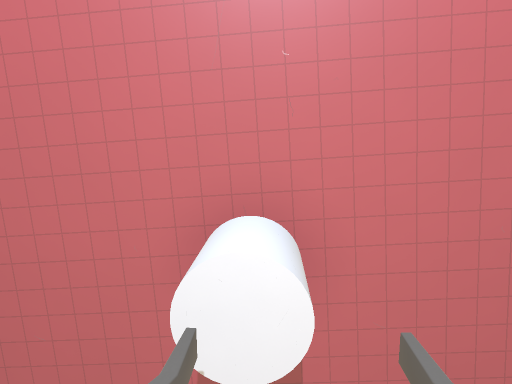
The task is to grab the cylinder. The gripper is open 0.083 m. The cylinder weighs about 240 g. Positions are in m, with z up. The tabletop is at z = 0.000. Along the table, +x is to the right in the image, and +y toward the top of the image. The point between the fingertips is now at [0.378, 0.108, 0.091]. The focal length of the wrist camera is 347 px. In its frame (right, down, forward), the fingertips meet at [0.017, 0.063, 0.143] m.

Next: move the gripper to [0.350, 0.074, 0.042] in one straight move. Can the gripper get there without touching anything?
No

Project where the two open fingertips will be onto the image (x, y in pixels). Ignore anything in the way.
[169, 344] and [314, 348]

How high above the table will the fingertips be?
0.042 m
